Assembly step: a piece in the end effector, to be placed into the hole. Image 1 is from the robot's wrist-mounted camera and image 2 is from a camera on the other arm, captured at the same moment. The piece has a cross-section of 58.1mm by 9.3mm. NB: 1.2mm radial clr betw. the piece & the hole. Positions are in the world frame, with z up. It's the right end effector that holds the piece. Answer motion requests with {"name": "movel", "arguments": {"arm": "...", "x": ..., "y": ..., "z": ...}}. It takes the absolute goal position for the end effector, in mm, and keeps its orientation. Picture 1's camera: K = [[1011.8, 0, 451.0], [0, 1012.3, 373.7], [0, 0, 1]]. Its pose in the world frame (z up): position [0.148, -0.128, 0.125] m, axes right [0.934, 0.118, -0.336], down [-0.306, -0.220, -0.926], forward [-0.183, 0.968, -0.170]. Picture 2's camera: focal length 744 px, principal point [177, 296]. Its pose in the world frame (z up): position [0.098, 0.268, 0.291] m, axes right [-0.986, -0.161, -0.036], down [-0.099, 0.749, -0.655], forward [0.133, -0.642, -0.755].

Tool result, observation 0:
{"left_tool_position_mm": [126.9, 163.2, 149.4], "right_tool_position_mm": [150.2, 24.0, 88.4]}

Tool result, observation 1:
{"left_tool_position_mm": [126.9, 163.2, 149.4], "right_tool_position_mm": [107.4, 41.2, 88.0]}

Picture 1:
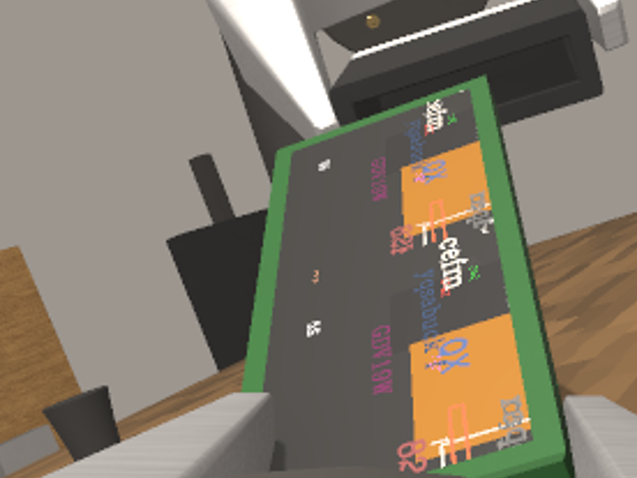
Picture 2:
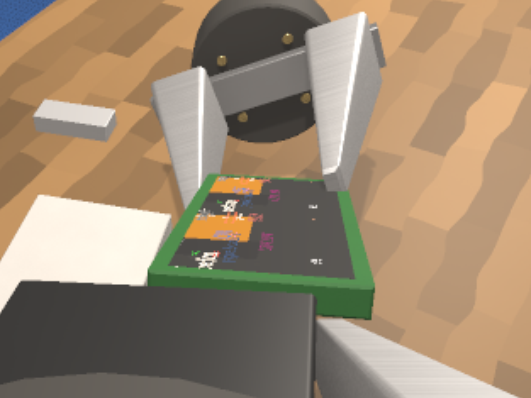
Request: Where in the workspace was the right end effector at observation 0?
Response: [150.2, 24.0, 88.4]
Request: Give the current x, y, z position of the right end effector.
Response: [107.4, 41.2, 88.0]
